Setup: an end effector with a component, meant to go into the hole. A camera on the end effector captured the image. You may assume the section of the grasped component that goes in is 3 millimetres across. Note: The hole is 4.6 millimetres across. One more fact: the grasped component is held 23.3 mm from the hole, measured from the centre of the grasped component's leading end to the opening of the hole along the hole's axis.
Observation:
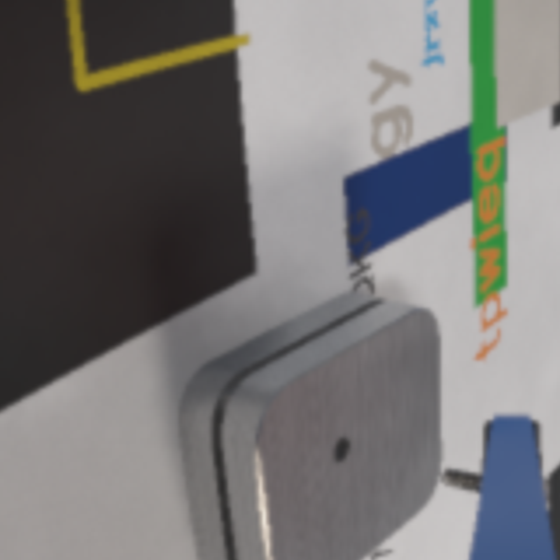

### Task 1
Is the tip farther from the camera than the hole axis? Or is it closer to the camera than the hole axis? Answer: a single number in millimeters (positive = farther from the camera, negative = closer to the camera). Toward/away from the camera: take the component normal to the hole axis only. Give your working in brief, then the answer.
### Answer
Tip at (446, 477), hole at (341, 449)
Gap along the axis ≈ 23.3 mm
Pushed straight in, it lands at (324, 441)
Its miss has a component of 18.5 px closer to the camera
Scale that way ≈ 3.3 px/mm
Offset = 18.5 / 3.3 = 5.6 mm
=> -5.6
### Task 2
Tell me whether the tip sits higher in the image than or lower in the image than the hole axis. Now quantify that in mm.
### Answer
0.5 mm higher
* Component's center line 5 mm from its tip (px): (474, 482)
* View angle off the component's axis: 60°
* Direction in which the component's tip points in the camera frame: [-0.88, -0.13, 0.46]
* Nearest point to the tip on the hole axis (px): (461, 484)
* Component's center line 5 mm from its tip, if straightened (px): (474, 485)
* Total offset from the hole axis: 5.6 mm
